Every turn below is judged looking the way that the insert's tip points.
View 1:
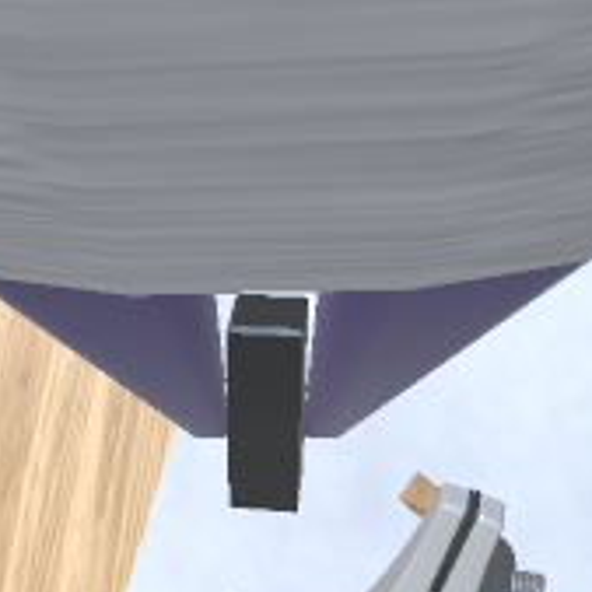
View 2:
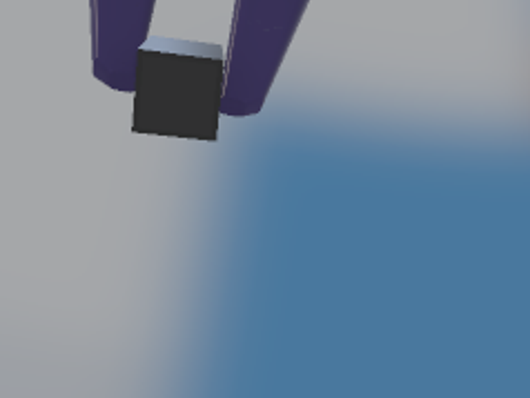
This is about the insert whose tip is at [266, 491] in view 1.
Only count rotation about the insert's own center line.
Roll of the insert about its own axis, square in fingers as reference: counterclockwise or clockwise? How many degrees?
clockwise, 6°
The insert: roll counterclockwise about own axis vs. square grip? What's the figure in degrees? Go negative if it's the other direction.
-6
